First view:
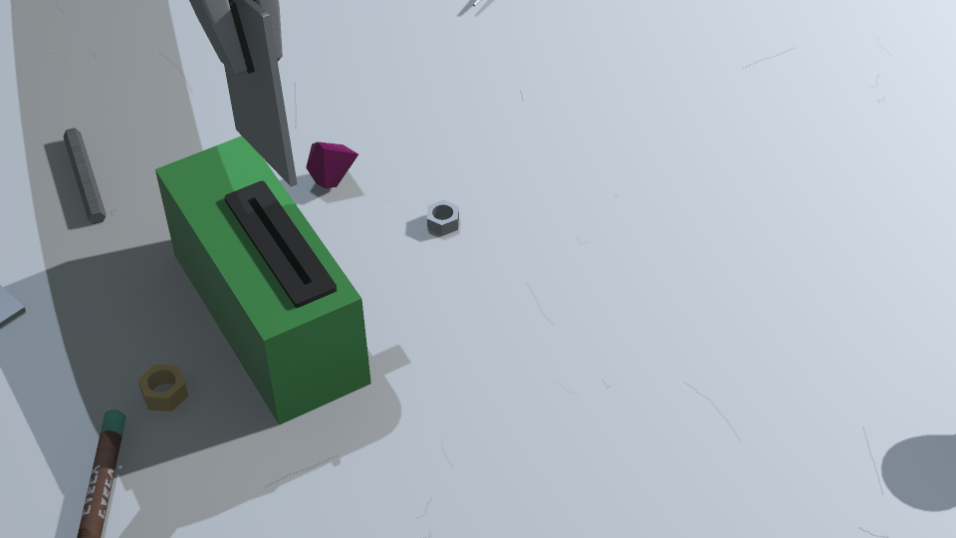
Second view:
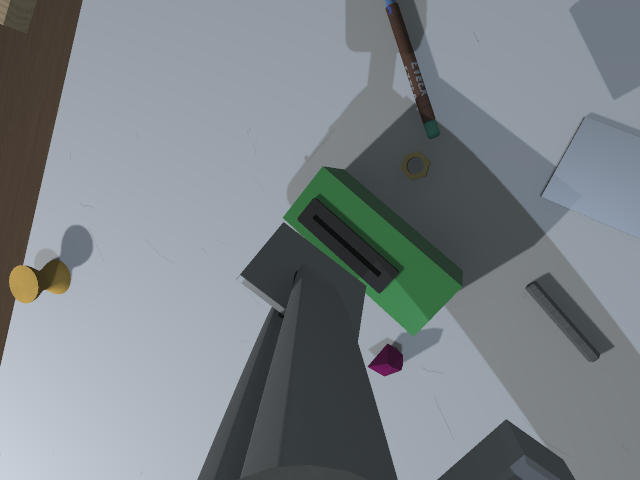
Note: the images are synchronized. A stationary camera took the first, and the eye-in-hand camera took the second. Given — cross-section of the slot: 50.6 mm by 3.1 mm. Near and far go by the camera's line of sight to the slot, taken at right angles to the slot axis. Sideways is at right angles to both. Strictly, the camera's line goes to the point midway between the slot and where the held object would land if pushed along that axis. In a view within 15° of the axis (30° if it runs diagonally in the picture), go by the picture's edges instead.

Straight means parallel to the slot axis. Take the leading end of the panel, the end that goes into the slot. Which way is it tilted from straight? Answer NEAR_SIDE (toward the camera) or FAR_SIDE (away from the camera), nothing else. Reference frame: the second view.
FAR_SIDE
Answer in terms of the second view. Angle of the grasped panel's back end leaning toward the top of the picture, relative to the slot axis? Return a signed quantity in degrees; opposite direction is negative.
-14
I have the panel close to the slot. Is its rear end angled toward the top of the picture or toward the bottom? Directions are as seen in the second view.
Bottom
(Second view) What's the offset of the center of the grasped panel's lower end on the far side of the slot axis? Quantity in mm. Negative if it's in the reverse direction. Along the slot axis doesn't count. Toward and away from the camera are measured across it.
0.0
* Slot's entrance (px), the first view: (278, 239)
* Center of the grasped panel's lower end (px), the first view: (265, 156)
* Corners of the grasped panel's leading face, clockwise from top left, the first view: (235, 130), (242, 128), (297, 184), (290, 187)
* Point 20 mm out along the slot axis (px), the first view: (273, 202)
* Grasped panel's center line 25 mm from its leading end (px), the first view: (254, 94)
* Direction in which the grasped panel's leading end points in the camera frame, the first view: [0.08, 0.83, 0.55]
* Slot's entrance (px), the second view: (346, 245)
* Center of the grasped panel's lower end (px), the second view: (323, 255)
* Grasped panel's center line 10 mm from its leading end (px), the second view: (320, 263)
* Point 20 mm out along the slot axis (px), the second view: (336, 249)
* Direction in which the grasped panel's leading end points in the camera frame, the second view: [0.17, -0.30, 0.94]
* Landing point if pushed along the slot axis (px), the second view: (346, 244)
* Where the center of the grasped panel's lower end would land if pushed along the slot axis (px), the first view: (279, 240)
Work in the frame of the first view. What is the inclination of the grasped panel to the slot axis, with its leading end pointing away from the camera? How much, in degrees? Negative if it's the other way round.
-15
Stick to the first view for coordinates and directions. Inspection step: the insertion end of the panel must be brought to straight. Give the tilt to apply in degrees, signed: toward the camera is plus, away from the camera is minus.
-15°
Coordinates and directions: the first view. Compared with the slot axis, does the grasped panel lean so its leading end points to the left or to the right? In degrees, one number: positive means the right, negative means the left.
1
